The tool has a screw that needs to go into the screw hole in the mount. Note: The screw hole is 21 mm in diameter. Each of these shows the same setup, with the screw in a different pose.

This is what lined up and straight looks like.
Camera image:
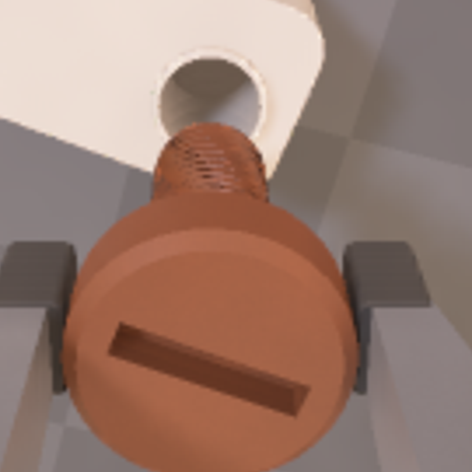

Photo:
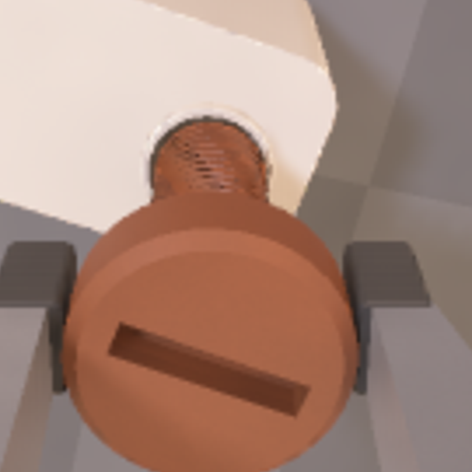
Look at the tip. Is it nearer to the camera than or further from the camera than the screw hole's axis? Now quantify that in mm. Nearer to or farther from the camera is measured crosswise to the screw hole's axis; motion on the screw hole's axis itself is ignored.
0.0 mm
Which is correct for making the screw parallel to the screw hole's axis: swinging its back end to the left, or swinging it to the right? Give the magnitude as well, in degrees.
0°
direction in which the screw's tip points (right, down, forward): [0.00, -0.46, 0.89]

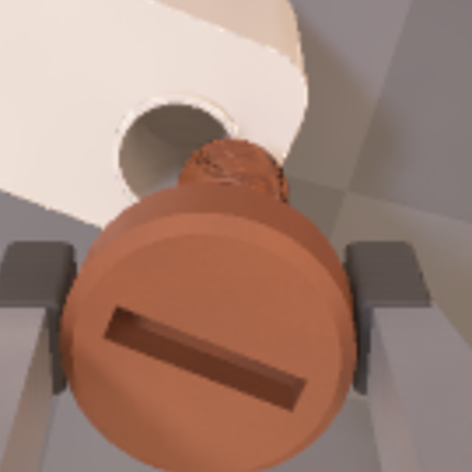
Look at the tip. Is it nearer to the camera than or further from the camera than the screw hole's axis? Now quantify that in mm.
3.4 mm further
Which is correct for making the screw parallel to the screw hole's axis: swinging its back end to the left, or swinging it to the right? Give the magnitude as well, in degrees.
3° right
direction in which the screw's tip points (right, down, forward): [0.07, -0.39, 0.92]

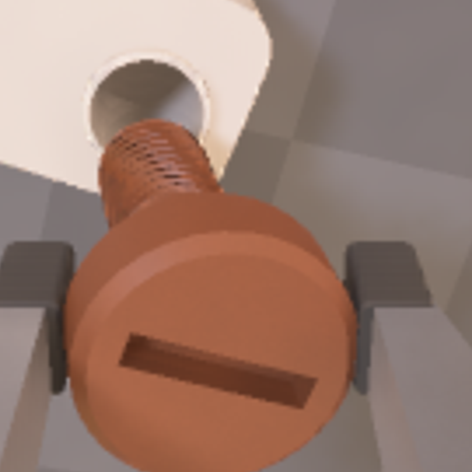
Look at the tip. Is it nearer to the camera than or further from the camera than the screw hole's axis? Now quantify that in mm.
5.7 mm further
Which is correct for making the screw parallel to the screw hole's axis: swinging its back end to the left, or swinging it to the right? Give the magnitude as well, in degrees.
5° left
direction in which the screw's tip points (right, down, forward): [-0.17, -0.47, 0.87]

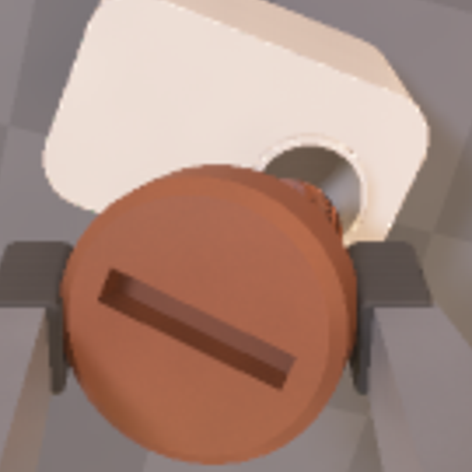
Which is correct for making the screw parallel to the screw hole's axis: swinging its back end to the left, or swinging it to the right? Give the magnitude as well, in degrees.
12° right
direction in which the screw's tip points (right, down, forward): [0.24, -0.22, 0.95]

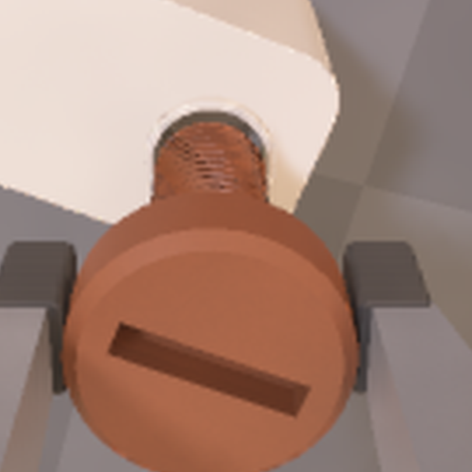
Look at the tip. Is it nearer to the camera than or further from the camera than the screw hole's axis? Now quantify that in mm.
0.2 mm nearer
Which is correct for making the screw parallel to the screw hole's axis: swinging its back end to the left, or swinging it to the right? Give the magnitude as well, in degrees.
0°
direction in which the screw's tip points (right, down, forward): [0.00, -0.46, 0.89]

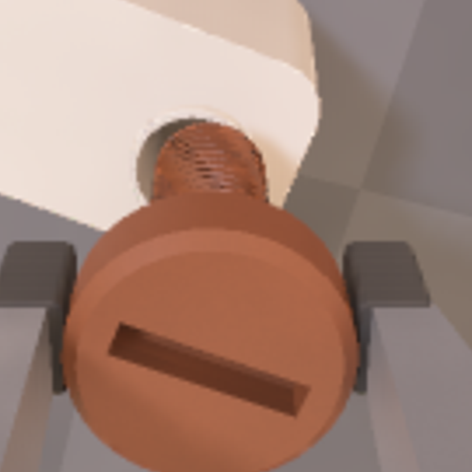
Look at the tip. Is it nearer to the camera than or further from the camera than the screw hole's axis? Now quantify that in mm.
3.1 mm nearer
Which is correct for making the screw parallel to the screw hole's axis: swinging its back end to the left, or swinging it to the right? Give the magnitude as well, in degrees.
2° left
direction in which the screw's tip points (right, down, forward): [0.00, -0.46, 0.89]

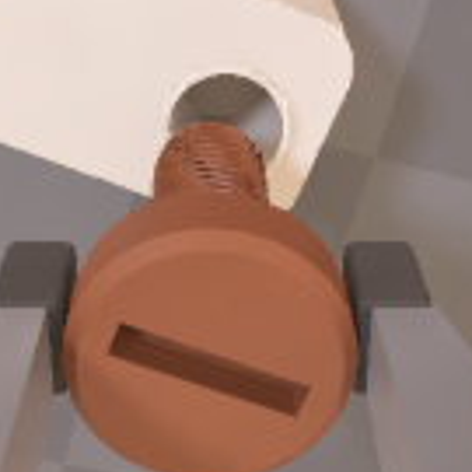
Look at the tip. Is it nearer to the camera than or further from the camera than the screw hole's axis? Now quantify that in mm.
4.5 mm further
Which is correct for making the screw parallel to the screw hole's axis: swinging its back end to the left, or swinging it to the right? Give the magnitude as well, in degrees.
0°
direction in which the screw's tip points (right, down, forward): [0.00, -0.46, 0.89]
